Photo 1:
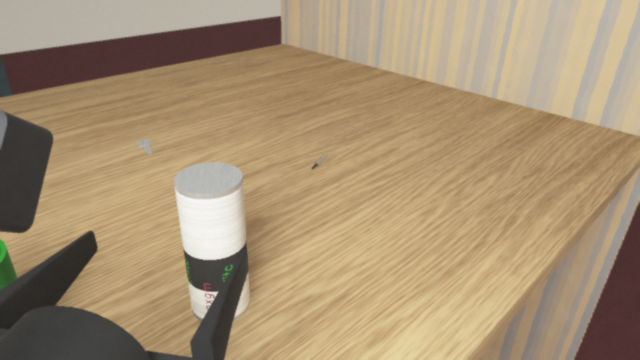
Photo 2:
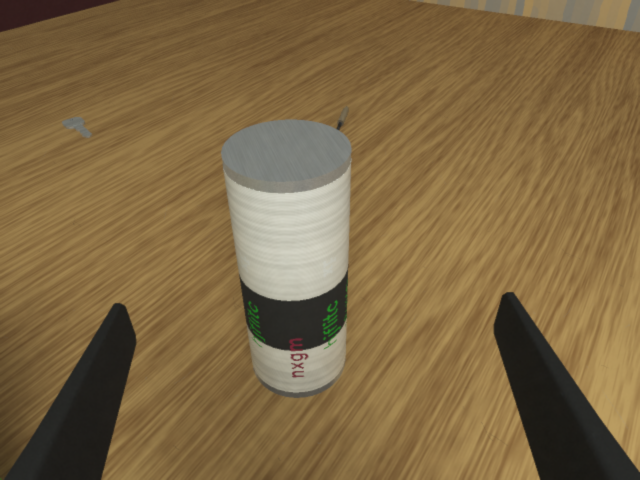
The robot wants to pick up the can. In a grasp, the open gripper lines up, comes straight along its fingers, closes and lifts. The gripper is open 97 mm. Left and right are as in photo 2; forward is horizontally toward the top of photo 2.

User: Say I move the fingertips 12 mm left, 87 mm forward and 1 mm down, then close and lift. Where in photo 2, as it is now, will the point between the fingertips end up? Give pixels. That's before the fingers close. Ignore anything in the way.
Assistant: [288, 158]

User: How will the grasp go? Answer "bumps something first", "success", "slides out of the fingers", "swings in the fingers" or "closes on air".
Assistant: success
